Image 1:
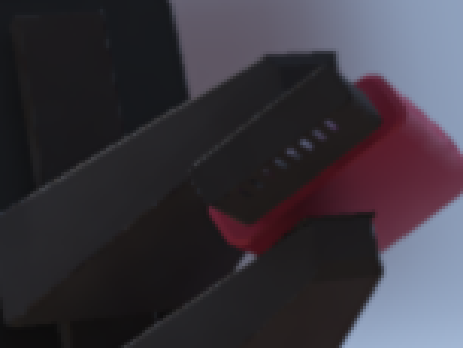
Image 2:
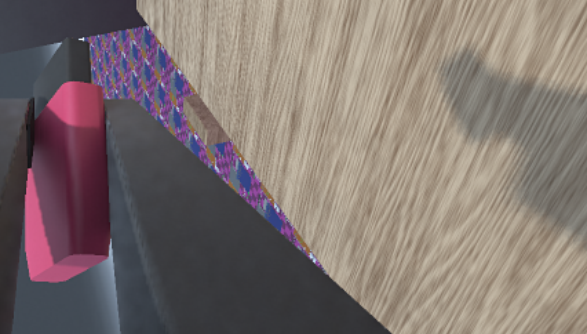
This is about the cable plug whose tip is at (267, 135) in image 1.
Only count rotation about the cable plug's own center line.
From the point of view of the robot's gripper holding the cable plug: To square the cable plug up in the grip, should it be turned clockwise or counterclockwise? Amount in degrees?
counterclockwise, 22°

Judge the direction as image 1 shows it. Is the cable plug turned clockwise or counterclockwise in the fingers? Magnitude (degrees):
counterclockwise, 22°

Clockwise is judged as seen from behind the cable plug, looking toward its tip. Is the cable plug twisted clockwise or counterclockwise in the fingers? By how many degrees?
clockwise, 22°

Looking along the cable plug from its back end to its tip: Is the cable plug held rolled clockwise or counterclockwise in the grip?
clockwise
